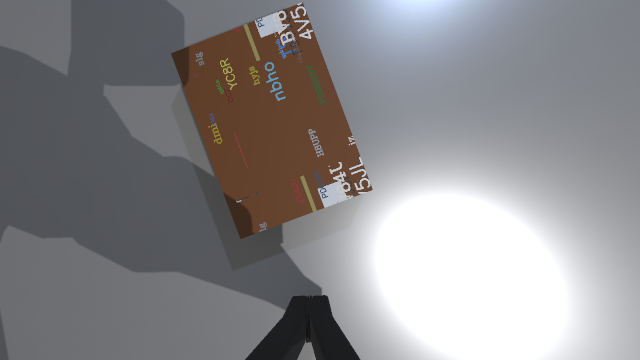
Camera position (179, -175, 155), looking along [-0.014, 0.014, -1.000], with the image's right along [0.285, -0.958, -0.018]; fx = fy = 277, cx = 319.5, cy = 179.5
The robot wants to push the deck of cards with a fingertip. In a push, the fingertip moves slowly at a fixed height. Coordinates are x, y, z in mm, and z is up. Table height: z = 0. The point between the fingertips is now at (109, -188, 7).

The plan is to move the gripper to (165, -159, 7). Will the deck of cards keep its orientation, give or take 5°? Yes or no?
Yes
